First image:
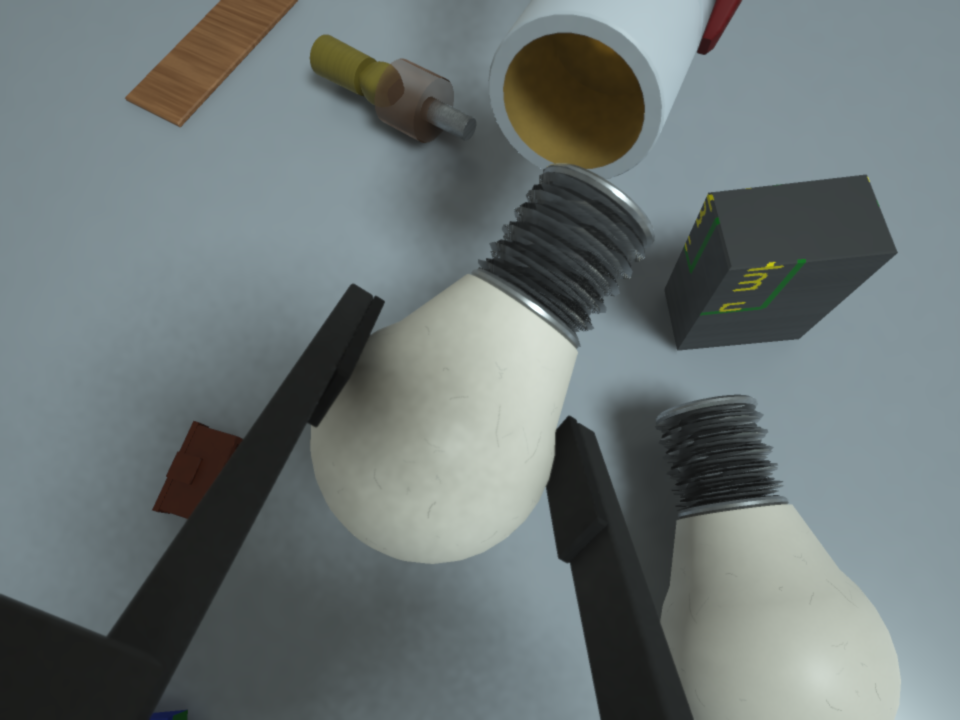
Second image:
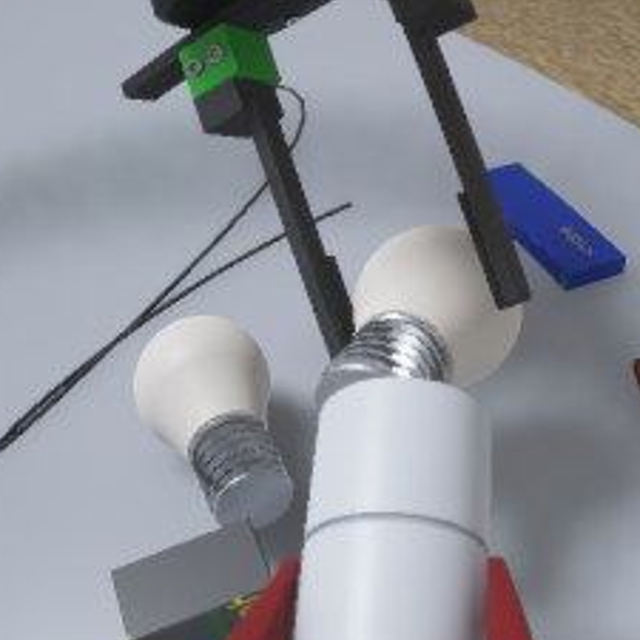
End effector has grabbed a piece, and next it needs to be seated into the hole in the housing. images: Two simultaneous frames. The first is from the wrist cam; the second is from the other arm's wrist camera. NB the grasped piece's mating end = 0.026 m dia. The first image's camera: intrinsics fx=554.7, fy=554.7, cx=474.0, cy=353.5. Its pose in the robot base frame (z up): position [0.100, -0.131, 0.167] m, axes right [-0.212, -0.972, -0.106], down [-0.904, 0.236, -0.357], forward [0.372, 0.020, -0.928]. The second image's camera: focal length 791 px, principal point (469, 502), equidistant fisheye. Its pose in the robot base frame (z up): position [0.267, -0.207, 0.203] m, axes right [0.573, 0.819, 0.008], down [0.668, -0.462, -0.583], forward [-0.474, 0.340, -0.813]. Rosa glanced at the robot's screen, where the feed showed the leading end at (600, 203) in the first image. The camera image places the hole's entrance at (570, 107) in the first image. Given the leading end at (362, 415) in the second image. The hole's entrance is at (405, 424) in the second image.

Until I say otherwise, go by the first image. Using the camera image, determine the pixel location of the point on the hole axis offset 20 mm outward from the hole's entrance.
(530, 177)

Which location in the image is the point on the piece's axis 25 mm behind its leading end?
(524, 309)

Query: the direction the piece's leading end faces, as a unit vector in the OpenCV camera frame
[0.58, -0.81, -0.01]

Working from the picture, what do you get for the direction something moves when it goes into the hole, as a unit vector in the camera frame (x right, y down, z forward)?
[0.42, -0.79, 0.45]

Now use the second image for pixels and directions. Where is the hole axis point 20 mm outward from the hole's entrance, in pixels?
(411, 343)

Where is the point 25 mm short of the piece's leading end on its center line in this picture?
(401, 360)

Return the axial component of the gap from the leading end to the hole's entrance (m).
0.0092

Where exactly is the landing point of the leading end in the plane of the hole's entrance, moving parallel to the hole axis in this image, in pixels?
(359, 452)

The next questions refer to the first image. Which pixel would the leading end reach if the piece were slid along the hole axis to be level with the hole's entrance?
(614, 172)

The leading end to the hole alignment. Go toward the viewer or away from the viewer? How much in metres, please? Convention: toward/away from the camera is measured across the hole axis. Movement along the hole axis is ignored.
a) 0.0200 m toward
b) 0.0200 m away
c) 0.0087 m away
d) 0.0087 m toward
d

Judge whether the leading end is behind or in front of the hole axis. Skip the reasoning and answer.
Behind

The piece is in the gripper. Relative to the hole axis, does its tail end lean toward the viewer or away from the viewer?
Away

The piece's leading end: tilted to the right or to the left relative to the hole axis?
Right

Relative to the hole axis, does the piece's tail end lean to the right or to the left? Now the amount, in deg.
8° left
